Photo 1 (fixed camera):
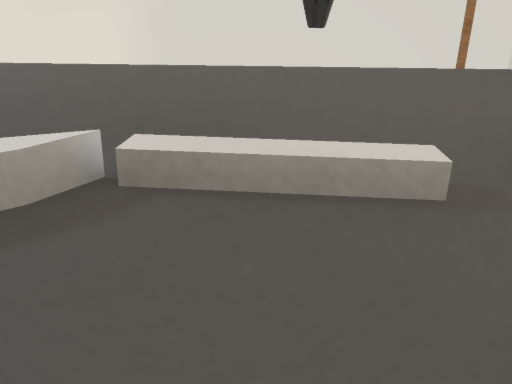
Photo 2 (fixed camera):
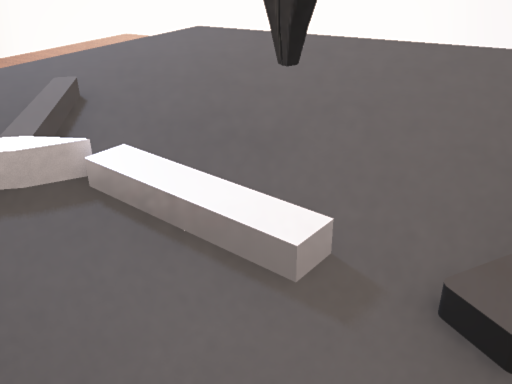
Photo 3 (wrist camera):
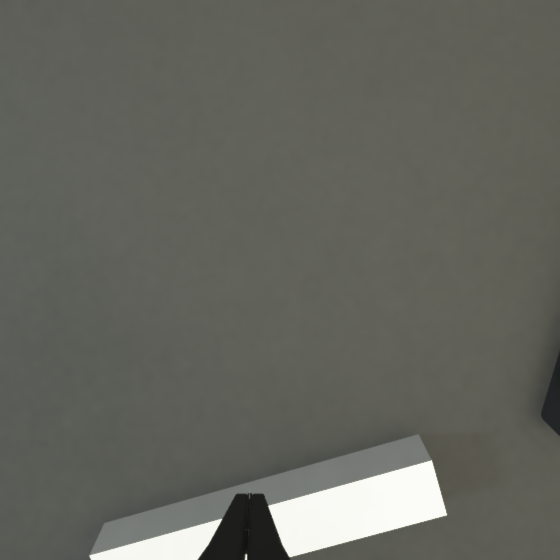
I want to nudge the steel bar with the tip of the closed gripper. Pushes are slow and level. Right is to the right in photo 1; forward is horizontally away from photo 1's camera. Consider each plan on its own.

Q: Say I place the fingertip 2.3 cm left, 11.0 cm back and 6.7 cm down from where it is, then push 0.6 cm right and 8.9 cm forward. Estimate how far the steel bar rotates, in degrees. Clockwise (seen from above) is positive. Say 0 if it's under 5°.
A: -25

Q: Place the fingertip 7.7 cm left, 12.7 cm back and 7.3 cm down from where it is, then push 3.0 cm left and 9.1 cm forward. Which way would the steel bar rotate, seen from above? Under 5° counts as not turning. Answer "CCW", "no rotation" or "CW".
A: CW

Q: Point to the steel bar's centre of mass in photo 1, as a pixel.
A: (280, 165)

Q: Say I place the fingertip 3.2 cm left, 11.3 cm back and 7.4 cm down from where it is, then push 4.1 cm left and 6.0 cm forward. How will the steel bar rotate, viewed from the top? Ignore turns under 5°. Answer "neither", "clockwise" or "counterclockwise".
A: clockwise

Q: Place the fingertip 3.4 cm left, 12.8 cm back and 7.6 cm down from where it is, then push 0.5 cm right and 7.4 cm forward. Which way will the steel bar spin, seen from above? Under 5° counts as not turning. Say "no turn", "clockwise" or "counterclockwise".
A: clockwise

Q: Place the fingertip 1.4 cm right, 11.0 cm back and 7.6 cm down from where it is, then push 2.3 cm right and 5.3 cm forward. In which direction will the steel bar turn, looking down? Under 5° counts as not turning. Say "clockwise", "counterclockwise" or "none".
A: counterclockwise
